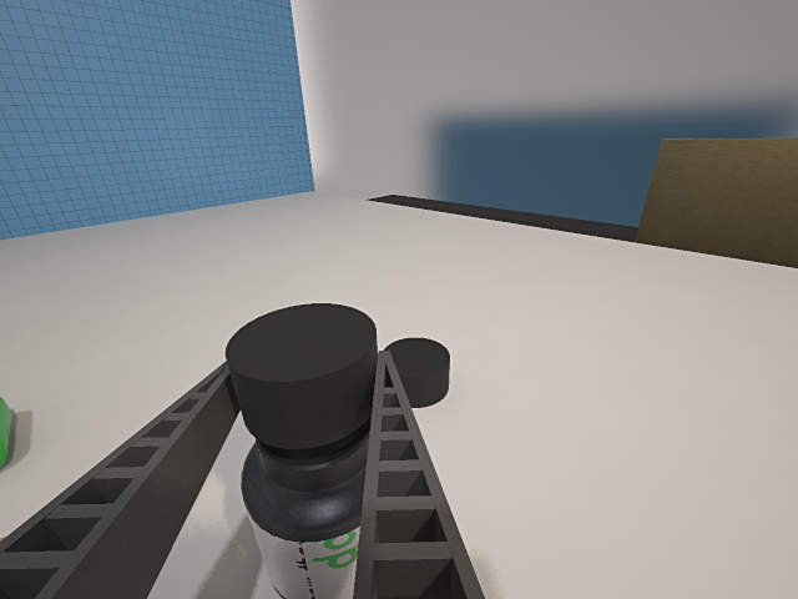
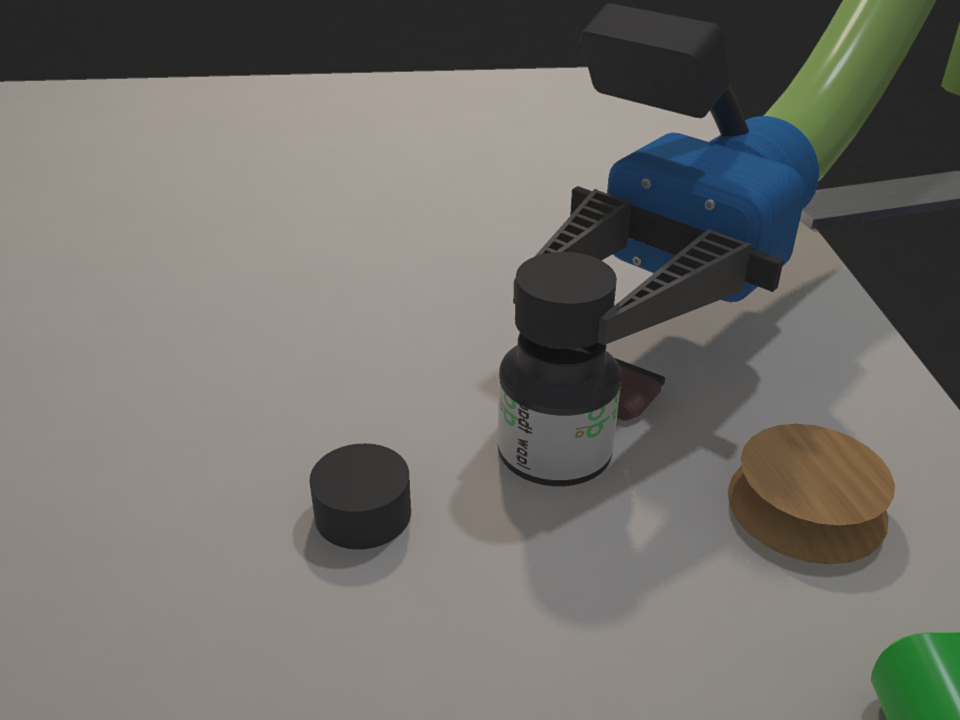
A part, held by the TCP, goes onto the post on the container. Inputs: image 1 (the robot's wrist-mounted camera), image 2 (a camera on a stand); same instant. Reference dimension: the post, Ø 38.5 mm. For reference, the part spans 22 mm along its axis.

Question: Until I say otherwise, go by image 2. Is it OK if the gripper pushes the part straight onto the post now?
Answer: Yes. It's lined up and straight, so push it straight on.
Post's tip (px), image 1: [317, 417]
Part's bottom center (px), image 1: [313, 395]
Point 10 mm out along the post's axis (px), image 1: [313, 393]
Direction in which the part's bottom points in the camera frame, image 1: [0.02, 0.90, 0.44]
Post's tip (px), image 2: [562, 339]
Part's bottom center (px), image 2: [563, 321]
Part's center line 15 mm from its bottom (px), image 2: [565, 291]
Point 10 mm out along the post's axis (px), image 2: [563, 320]
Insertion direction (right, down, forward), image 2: [0.00, 0.81, 0.59]
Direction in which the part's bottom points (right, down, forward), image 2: [0.00, 0.81, 0.58]
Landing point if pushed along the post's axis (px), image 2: [562, 339]
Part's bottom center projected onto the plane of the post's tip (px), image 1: [317, 417]
